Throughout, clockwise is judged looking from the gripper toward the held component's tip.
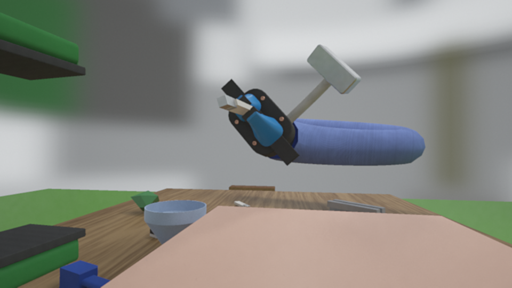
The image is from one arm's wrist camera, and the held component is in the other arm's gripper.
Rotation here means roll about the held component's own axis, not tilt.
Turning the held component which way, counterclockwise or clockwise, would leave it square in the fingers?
clockwise
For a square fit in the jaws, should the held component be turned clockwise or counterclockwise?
clockwise
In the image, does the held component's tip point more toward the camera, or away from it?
toward
